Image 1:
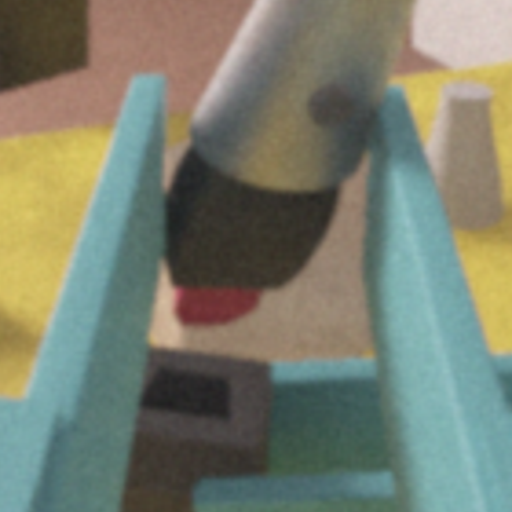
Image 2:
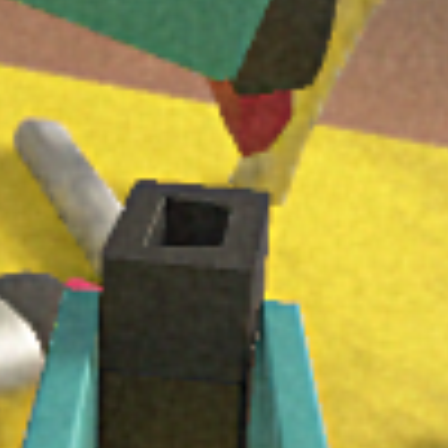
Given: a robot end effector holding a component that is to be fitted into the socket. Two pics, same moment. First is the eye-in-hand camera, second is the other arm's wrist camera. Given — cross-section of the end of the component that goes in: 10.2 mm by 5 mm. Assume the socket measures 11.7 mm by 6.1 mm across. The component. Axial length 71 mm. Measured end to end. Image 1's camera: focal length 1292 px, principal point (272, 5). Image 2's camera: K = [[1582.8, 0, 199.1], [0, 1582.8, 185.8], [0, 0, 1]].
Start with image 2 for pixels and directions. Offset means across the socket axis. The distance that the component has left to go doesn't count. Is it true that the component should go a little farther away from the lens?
Yes

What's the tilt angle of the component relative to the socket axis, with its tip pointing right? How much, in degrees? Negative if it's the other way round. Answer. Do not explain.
1

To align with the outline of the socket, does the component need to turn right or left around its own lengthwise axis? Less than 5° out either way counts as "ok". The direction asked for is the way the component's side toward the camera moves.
left

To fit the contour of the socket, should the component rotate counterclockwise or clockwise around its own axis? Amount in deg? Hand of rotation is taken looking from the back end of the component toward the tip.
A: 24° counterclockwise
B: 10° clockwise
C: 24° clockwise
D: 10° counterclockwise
C

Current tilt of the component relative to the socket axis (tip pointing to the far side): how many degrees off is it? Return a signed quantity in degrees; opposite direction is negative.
16

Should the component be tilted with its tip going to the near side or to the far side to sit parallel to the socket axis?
near side

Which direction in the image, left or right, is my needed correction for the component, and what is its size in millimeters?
Left, 4.4 mm

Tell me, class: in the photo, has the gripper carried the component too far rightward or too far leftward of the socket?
It has carried it too far rightward.
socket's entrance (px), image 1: (190, 392)
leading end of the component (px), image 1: (199, 317)
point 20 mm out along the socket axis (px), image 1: (189, 274)
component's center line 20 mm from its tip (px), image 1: (250, 203)
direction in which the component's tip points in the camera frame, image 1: [-0.31, 0.77, 0.56]
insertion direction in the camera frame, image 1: [-0.03, 0.83, 0.56]
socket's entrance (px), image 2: (190, 221)
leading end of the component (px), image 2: (246, 138)
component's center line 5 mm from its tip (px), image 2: (249, 89)
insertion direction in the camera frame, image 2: [-0.05, 0.93, 0.36]
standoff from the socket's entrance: 8.3 mm
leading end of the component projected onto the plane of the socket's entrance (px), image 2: (241, 227)
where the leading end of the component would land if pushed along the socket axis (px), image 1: (199, 364)
